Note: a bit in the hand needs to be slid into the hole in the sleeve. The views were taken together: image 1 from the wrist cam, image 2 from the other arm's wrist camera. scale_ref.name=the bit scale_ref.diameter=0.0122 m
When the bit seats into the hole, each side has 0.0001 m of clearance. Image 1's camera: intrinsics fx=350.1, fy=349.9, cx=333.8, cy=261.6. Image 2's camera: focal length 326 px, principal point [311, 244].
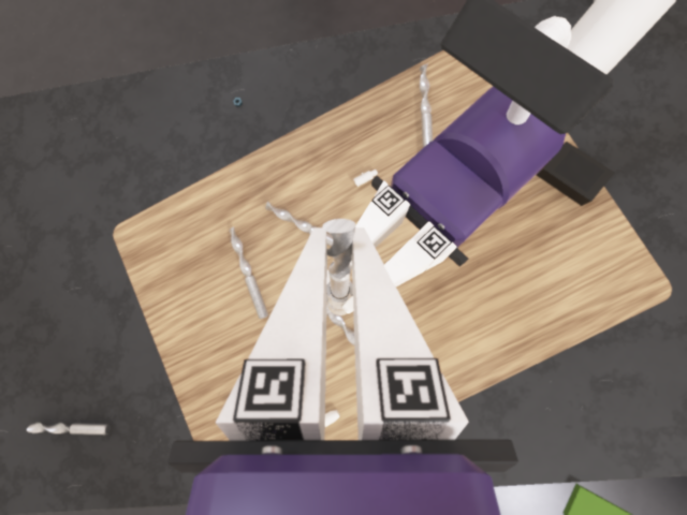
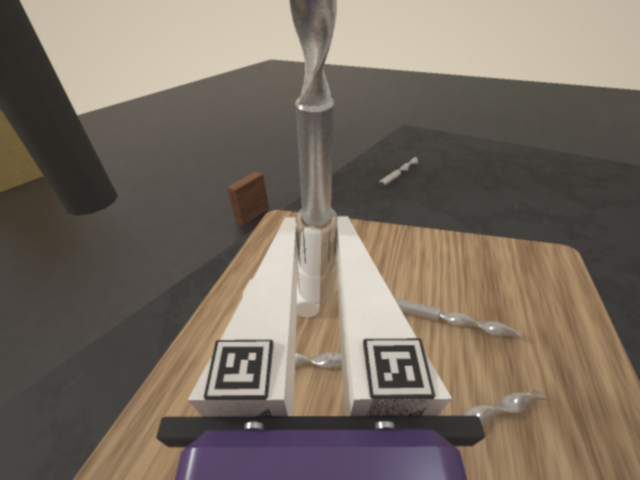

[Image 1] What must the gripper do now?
It's lined up and straight, so guide it straight in.
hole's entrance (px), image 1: [339, 289]
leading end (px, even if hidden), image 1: [339, 289]
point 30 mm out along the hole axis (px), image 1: [339, 279]
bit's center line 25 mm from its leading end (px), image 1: [339, 281]
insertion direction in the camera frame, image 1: [0.02, 0.28, 0.96]
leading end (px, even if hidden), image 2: [316, 217]
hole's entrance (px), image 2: [316, 218]
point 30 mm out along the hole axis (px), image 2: [315, 159]
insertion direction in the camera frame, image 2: [0.02, 0.66, 0.76]
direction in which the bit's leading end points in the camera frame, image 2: [0.02, 0.66, 0.75]
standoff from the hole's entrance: 0.2 mm
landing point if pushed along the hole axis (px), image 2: [316, 217]
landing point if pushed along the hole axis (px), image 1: [339, 289]
